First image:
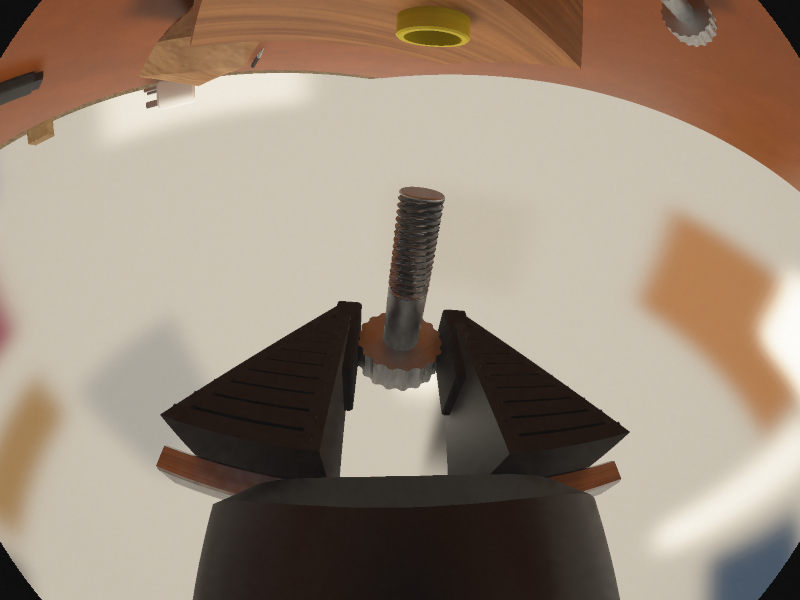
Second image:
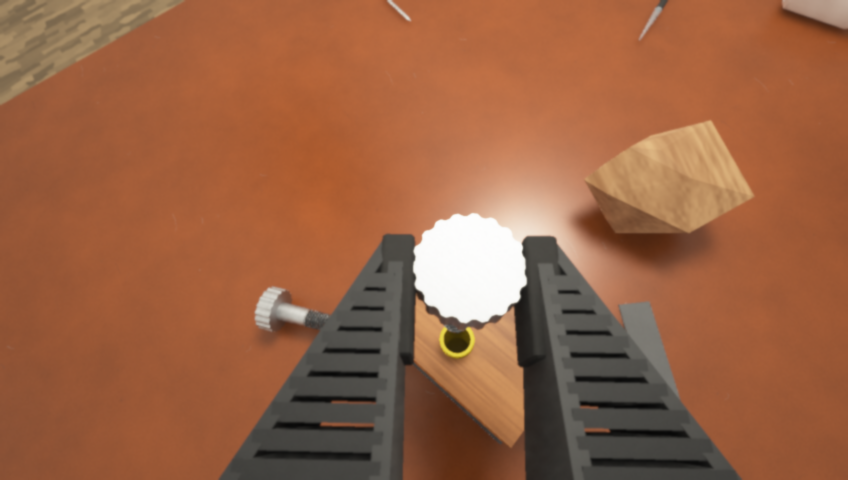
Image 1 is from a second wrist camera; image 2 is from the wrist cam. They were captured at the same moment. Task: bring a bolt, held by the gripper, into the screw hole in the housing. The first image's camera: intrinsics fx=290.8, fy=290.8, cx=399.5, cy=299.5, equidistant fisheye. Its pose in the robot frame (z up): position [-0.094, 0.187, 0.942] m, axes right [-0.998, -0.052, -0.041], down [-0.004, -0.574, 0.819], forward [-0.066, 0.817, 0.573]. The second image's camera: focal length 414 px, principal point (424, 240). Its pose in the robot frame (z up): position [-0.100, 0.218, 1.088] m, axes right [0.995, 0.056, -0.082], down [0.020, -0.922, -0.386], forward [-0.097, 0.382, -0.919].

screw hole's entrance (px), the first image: (432, 38)
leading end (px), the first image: (422, 192)
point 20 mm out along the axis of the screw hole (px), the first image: (427, 136)
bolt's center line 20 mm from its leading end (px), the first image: (410, 274)
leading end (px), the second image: (456, 317)
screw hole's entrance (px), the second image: (457, 339)
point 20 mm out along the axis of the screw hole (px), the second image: (456, 329)
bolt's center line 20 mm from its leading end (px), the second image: (460, 301)
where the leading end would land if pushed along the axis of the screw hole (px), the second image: (456, 335)
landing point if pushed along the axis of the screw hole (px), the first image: (431, 40)
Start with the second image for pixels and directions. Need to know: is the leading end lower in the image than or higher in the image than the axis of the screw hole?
higher
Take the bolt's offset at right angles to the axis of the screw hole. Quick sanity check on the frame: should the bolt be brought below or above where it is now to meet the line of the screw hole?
Below
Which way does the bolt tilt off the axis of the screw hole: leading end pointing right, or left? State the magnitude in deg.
4° left
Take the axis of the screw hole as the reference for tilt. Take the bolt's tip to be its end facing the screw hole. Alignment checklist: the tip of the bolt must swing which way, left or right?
right
